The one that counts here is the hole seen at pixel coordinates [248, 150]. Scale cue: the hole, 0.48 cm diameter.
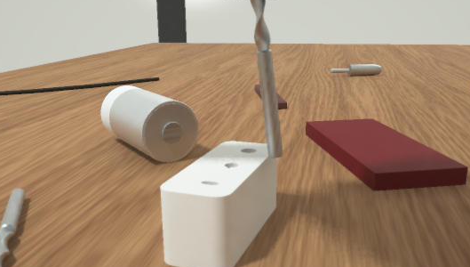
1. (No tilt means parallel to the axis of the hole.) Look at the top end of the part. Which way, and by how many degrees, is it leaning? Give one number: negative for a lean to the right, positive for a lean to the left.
+7°

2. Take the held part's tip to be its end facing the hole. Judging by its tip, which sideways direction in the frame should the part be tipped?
Left

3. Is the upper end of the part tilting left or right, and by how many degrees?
Left, 7 degrees

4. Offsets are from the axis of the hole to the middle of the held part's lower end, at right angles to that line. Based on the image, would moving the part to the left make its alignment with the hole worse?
No

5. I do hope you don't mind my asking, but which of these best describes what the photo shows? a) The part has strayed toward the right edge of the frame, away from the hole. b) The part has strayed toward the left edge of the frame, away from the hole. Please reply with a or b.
a

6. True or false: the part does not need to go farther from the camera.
False
